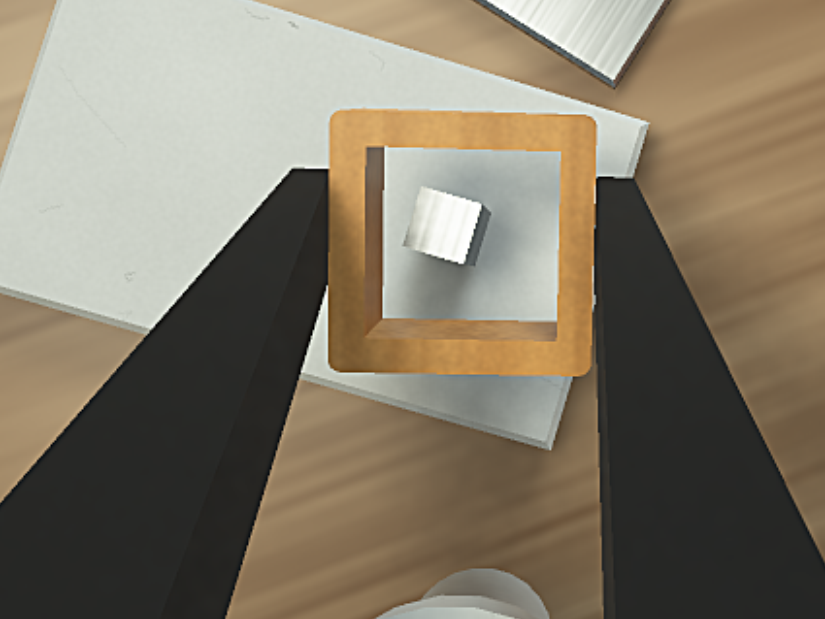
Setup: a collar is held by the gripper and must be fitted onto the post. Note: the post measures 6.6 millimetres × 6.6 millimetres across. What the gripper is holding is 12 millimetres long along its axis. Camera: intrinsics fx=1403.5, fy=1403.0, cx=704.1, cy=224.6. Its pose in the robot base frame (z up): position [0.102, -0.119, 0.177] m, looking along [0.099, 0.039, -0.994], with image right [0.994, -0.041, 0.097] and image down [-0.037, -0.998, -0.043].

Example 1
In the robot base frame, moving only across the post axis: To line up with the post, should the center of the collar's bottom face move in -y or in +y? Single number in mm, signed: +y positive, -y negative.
1.0
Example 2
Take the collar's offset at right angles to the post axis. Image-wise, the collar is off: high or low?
Low
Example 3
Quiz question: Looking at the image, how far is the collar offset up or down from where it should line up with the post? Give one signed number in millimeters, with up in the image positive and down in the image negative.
-0.9 mm
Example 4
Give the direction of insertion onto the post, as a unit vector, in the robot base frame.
[0.00, 0.00, -1.00]
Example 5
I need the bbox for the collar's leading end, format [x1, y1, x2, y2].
[349, 107, 597, 353]
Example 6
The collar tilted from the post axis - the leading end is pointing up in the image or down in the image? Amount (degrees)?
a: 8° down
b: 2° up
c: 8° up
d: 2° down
c
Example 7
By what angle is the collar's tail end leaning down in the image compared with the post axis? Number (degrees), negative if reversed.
8
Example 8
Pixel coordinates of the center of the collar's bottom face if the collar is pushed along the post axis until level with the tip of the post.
(475, 233)
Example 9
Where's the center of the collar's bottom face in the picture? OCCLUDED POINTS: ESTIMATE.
(473, 232)
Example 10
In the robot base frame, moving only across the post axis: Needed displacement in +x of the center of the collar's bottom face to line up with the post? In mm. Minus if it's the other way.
-3.4
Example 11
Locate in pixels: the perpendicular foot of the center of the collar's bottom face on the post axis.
(439, 223)
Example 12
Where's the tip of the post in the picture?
(442, 225)
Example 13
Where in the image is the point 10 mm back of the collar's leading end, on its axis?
(463, 243)
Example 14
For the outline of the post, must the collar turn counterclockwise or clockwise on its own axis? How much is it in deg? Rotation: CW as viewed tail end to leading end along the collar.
Clockwise, 15°
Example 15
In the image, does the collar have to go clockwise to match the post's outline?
Yes.
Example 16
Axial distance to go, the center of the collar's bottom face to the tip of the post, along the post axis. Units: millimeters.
Unclear when looking along the axis: roughly 0 to 15 mm. A side view would settle it.
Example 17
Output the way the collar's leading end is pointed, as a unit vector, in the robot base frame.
[0.03, 0.14, -0.99]
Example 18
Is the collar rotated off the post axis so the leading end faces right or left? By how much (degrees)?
Right, 1°
